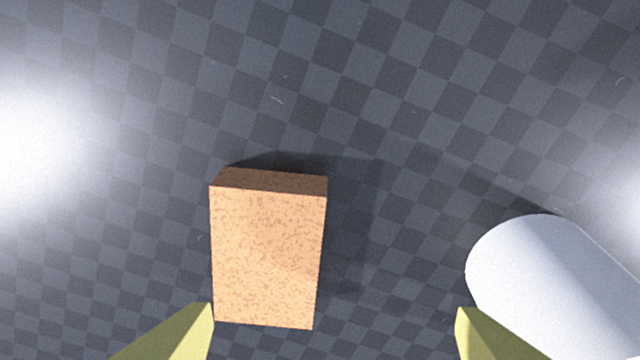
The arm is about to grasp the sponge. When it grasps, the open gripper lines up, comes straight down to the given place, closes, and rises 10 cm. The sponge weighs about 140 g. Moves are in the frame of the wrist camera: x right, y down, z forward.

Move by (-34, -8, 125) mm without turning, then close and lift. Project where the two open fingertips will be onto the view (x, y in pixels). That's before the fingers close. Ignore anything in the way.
(214, 231) and (330, 232)

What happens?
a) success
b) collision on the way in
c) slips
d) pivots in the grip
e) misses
a
